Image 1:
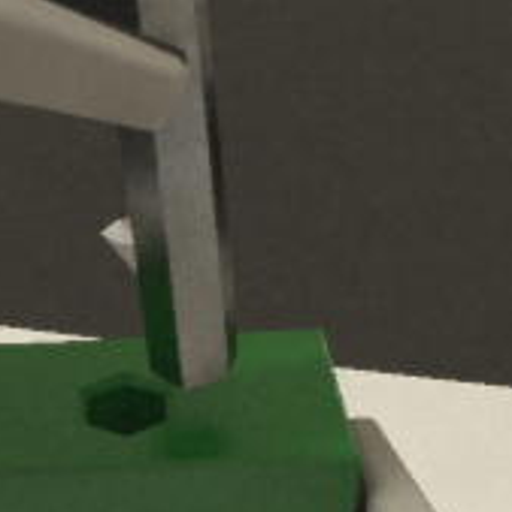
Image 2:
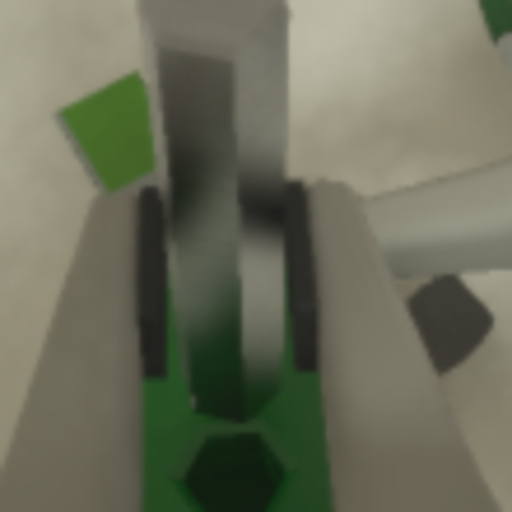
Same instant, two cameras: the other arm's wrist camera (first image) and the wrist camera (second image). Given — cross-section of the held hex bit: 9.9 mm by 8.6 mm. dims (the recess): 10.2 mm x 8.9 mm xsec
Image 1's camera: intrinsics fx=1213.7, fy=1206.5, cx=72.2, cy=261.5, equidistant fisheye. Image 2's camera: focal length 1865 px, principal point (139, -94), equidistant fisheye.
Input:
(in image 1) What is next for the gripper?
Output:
Swing the held hex bit's back end 4° right and 4° to the far side, pivoting on its tip. Roll it 17° counterclockwise, as seen from its back end. Shift the held hex bit 7.7 mm left. Then slide it straight in.
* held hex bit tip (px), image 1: (194, 365)
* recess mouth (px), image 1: (126, 402)
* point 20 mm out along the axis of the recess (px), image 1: (118, 245)
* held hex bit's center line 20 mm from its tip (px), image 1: (177, 208)
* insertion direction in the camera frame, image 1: [0.06, 0.87, 0.49]
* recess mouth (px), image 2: (233, 472)
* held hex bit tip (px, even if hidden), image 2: (230, 379)
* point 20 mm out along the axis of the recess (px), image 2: (212, 390)
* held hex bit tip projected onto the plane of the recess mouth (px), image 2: (235, 400)
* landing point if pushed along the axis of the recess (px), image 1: (195, 402)
